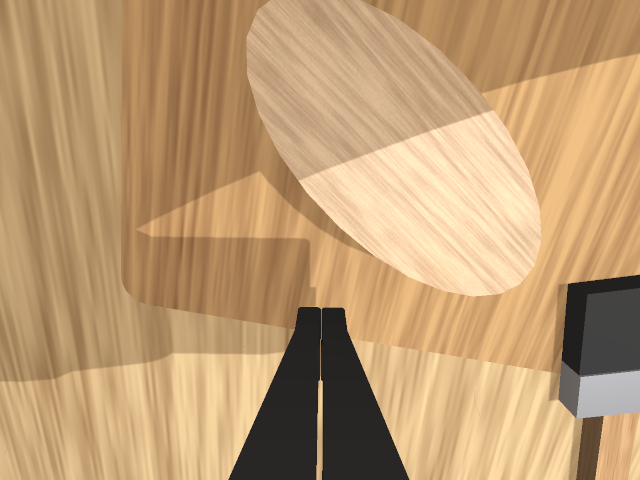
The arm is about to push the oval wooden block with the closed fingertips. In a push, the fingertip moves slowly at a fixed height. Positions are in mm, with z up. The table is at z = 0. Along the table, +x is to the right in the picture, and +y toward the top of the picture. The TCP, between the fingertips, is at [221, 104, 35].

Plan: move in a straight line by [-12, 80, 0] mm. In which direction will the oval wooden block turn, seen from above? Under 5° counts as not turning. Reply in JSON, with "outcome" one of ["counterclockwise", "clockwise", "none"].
{"outcome": "clockwise"}

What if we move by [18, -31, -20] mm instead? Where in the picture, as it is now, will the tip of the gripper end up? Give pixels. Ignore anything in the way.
[358, 358]

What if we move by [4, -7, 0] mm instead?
[330, 338]

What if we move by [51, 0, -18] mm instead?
[435, 302]

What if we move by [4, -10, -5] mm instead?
[330, 338]

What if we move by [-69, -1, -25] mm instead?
[176, 295]

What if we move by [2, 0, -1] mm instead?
[325, 321]
